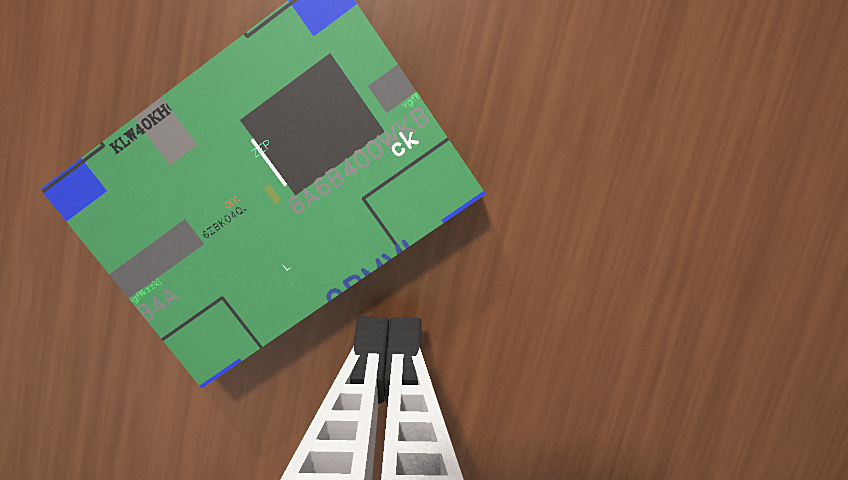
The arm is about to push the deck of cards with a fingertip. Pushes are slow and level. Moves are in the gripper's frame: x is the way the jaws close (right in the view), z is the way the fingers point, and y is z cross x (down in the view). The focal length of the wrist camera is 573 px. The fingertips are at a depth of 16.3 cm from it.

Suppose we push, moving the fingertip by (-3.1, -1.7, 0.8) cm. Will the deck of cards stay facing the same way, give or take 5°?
No.

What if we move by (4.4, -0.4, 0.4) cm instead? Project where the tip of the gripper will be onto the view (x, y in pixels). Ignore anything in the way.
(545, 313)
